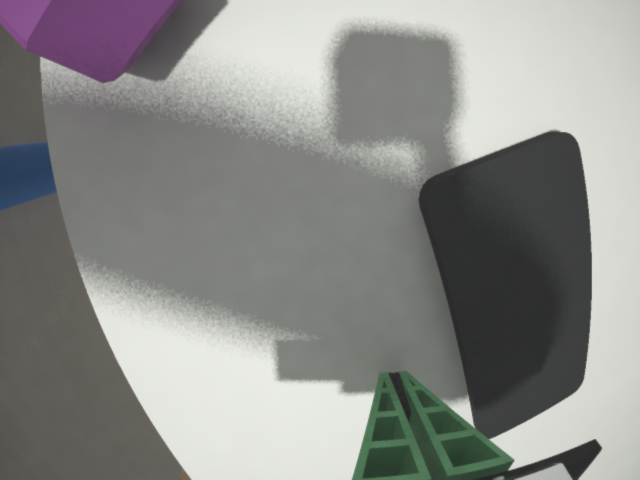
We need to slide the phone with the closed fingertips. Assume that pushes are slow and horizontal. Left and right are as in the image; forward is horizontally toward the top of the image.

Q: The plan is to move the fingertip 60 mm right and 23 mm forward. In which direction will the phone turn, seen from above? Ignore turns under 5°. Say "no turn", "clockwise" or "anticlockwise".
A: no turn

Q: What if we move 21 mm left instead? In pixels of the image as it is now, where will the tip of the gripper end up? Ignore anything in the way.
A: [344, 380]

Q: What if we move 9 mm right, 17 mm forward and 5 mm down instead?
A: [413, 340]
